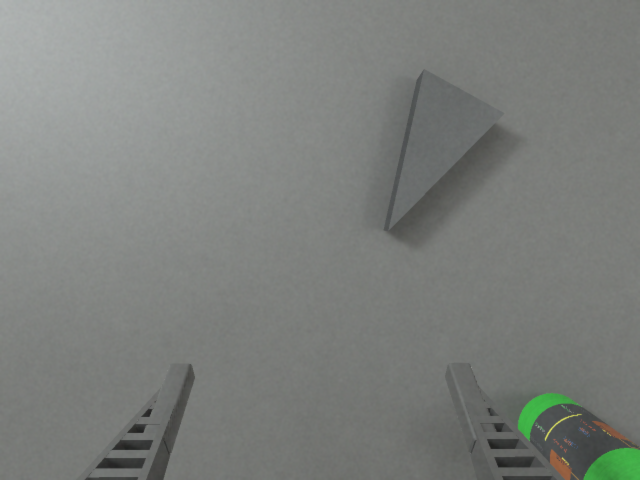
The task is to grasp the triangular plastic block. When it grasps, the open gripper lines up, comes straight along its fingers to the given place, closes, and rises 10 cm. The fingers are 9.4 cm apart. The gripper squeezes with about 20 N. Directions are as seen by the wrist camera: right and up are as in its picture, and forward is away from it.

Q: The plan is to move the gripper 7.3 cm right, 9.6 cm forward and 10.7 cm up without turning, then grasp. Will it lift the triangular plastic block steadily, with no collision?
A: Yes

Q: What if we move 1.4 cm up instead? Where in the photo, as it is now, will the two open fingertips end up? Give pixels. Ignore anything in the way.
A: [193, 334] and [445, 333]

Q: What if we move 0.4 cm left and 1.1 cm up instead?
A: [184, 341] and [436, 340]

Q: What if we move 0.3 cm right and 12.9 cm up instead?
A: [202, 23] and [454, 23]

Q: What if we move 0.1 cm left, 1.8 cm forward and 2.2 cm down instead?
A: [205, 408] and [431, 407]

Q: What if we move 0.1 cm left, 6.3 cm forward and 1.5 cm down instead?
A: [229, 360] and [407, 360]

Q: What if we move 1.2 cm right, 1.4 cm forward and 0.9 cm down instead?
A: [233, 382] and [464, 381]

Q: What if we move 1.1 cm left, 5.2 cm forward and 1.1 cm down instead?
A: [204, 359] and [391, 359]

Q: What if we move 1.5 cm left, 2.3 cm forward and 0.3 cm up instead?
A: [175, 345] and [393, 344]
